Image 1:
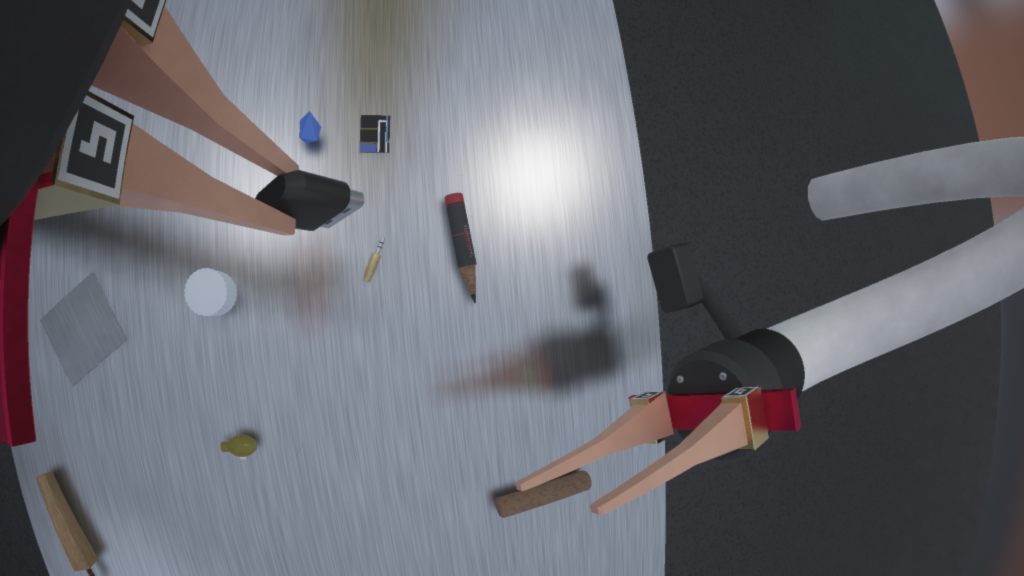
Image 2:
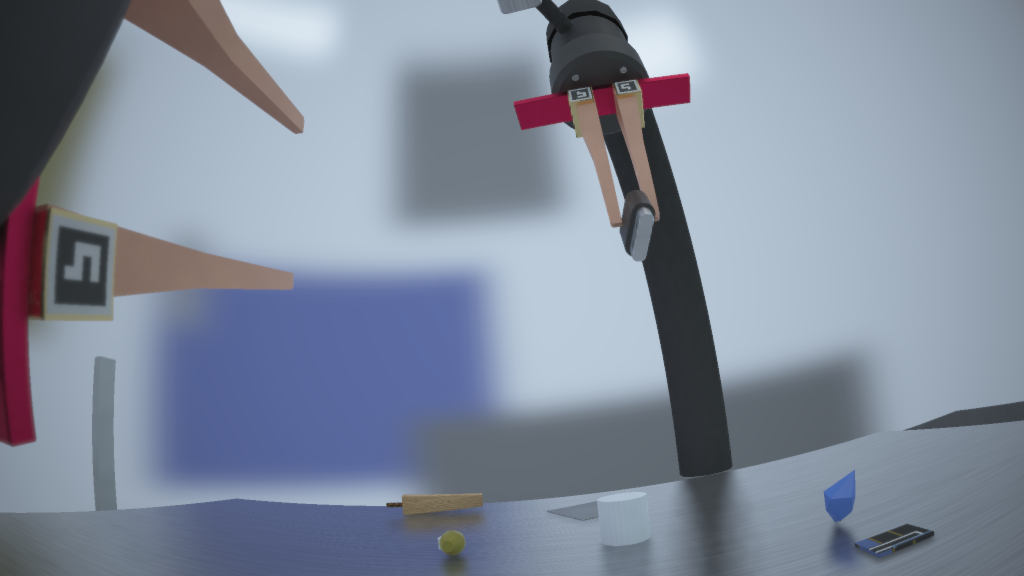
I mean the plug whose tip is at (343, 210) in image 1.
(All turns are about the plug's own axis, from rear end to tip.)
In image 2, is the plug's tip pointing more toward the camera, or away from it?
toward
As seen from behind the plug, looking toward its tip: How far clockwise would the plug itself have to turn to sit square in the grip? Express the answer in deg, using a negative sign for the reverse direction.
+18
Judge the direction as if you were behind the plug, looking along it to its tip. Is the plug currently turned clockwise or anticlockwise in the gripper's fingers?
anticlockwise
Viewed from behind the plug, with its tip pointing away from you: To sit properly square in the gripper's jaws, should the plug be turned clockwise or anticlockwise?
clockwise
